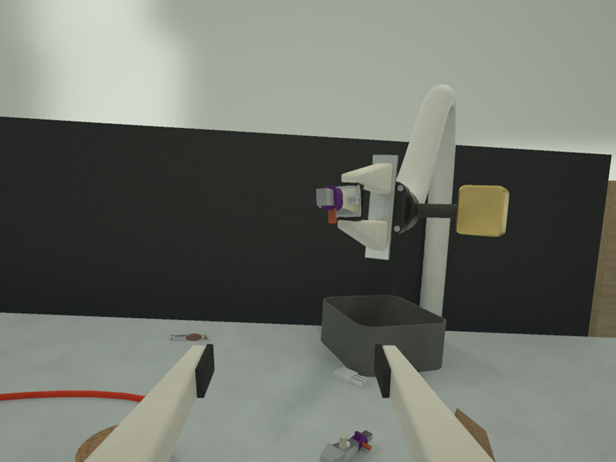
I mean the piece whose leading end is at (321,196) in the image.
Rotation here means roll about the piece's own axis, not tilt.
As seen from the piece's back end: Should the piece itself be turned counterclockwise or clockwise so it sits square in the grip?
counterclockwise
